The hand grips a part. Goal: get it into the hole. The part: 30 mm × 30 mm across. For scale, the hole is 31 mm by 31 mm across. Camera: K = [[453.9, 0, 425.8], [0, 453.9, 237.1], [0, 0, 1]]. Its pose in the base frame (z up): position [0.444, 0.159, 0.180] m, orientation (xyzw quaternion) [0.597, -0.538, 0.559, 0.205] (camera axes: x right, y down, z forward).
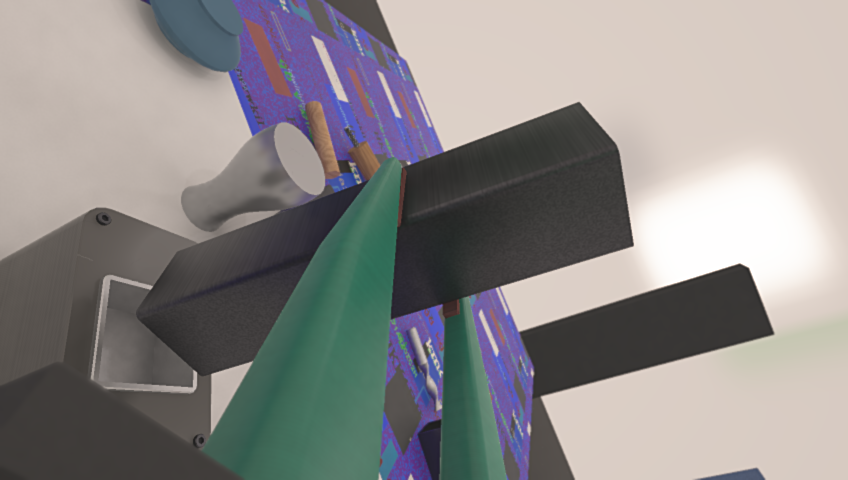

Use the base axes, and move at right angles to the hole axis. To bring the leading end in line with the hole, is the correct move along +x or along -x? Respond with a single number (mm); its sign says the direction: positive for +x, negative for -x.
-2.8
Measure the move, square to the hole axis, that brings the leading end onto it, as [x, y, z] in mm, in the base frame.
[-2.8, 0.1, 0.0]
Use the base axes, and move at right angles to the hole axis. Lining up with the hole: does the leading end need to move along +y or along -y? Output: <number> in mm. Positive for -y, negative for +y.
-0.1
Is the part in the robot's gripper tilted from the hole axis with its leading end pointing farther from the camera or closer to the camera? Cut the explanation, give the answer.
closer
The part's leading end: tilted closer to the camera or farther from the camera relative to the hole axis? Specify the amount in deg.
5° closer
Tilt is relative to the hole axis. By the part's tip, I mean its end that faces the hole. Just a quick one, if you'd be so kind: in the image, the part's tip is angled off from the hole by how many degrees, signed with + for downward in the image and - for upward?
-3°
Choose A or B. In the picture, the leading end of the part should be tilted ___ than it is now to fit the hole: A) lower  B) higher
A
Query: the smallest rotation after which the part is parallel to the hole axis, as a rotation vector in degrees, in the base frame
[-6, 0, 0]
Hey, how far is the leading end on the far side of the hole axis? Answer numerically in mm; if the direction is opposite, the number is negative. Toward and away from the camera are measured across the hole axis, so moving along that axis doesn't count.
1.5
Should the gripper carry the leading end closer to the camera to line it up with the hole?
yes
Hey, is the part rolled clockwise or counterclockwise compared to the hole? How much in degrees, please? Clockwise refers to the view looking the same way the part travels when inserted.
29° clockwise
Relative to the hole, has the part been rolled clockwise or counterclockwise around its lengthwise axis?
clockwise
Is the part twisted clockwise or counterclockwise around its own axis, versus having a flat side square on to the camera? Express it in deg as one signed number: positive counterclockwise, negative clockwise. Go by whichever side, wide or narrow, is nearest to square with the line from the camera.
34
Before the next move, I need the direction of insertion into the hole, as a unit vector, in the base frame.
[0.00, 0.00, -1.00]
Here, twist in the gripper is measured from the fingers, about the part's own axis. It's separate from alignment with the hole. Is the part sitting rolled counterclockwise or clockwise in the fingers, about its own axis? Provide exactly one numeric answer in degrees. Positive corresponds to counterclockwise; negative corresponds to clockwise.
0
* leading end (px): (191,311)
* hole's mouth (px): (153,335)
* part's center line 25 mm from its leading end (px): (259,288)
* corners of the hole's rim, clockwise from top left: (110,279), (195,301), (193,387), (98,381)
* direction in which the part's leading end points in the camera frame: [-0.93, 0.31, 0.20]
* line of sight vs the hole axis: 41°
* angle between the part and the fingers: 93°
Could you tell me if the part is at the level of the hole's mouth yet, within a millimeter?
no
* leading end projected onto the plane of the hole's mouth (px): (154,327)
